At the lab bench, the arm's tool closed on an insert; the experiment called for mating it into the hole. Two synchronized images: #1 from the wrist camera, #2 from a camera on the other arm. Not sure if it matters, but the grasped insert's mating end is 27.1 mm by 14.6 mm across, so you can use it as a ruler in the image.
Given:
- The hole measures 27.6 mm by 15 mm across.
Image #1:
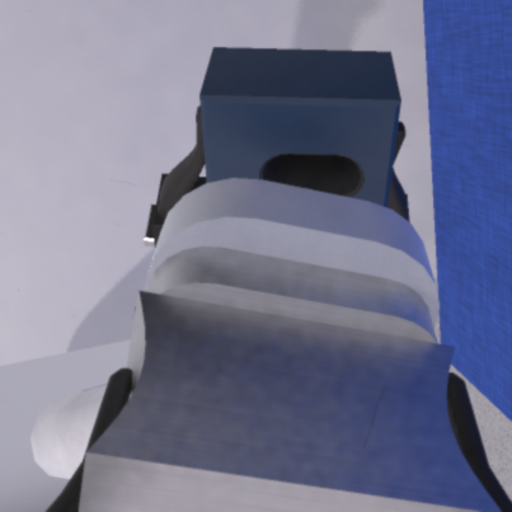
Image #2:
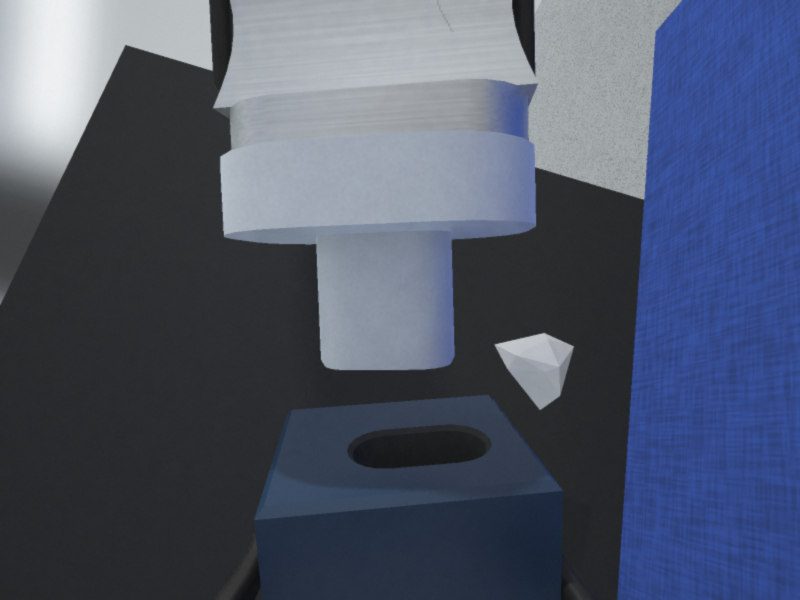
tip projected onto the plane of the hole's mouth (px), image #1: (291, 169)
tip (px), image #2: (387, 363)
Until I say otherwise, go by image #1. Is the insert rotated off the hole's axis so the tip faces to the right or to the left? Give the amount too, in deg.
1° left
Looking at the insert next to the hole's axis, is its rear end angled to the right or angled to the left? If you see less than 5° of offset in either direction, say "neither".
neither
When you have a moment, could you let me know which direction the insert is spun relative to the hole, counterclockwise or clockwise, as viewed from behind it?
Clockwise
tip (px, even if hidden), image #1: (290, 210)
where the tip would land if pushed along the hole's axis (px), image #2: (391, 440)
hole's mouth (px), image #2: (419, 444)
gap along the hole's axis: 16.9 mm
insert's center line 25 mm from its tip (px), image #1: (288, 275)
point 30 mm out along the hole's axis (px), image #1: (311, 256)
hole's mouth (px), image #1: (311, 178)
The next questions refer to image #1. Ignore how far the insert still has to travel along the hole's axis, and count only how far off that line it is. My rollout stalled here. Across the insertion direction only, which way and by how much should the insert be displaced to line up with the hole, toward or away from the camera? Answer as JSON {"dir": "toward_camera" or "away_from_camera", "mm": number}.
{"dir": "away_from_camera", "mm": 2.8}
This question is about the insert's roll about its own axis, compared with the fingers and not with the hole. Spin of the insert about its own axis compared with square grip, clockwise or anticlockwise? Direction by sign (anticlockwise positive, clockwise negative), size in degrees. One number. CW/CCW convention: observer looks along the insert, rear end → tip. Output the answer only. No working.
-12
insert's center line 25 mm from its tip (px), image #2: (383, 239)
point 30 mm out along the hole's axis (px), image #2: (414, 300)
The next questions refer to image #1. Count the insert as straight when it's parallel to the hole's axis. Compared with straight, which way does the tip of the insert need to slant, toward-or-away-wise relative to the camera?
Toward the camera
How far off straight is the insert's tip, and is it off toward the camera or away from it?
7°, away from the camera
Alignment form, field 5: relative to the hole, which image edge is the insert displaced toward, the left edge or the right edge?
Left edge
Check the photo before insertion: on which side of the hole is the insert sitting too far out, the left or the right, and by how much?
The left, 5.5 mm
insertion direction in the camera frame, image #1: [0.02, -0.57, 0.82]
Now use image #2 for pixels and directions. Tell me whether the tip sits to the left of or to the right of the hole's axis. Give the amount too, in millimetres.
5.8 mm left
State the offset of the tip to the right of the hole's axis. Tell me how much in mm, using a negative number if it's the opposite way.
-5.8
